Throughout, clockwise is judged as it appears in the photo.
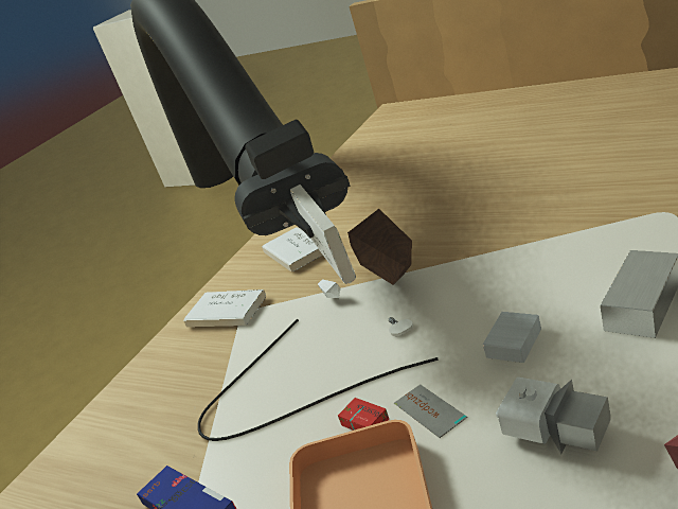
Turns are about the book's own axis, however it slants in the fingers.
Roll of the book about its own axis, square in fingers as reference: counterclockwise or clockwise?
counterclockwise
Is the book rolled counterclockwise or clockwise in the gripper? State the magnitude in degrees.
counterclockwise, 4°
